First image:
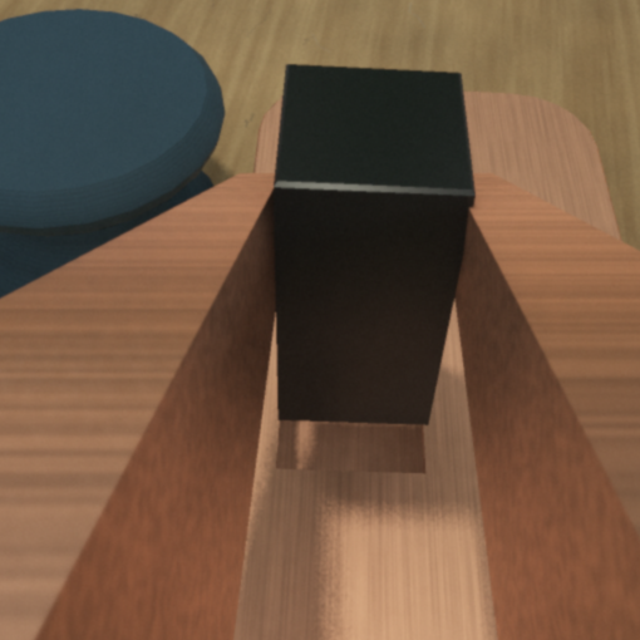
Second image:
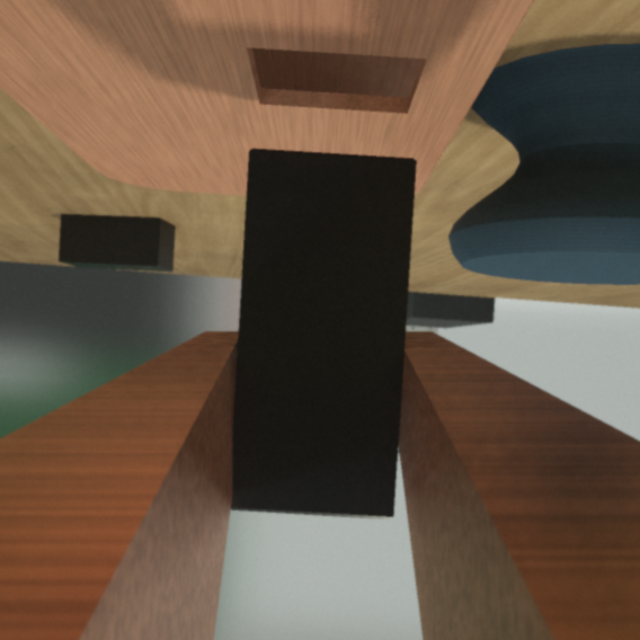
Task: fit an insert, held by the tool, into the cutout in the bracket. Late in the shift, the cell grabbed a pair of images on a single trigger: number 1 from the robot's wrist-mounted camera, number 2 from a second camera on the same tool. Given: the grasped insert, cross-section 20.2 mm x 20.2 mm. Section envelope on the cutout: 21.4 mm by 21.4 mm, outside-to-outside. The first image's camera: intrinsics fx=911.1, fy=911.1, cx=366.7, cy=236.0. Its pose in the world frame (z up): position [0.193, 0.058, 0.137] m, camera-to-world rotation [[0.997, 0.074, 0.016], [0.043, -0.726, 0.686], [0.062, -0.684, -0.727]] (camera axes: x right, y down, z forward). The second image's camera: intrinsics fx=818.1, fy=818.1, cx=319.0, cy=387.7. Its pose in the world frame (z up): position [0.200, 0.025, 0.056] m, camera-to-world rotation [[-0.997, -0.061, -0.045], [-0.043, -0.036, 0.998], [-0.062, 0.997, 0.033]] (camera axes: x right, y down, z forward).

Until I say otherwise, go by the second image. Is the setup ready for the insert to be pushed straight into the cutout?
Yes. It's lined up and straight, so guide it straight in.
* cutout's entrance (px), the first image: [351, 406]
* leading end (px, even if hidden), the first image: [354, 362]
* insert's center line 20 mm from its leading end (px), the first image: [362, 269]
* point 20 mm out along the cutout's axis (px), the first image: [359, 325]
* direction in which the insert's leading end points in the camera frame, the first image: [-0.06, 0.68, 0.73]
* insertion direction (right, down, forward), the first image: [-0.06, 0.68, 0.73]
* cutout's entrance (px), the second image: [335, 83]
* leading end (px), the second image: [331, 171]
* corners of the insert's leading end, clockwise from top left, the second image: [252, 148], [413, 158], [397, 191], [263, 183]
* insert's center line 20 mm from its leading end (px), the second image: [322, 323]
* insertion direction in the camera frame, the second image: [0.06, -1.00, -0.03]
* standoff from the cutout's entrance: 11.5 mm
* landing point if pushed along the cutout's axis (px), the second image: [337, 84]
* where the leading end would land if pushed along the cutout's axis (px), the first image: [350, 406]
